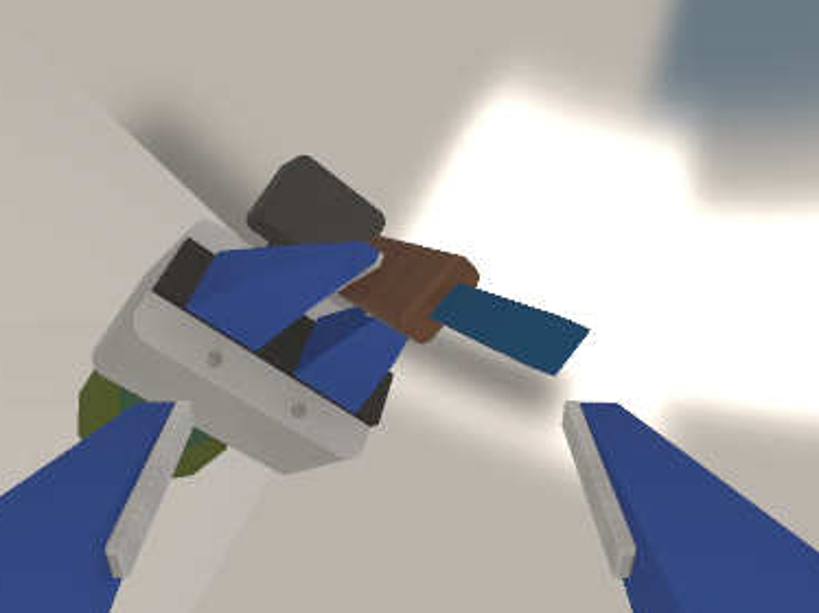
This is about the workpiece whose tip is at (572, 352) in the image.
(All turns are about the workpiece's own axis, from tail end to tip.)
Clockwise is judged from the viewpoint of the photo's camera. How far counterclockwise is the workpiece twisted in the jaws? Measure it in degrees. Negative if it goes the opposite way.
-8
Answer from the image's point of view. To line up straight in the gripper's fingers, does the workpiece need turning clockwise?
no
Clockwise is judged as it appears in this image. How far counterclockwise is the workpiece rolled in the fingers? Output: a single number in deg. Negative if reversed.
-8
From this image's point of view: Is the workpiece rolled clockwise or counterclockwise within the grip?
clockwise
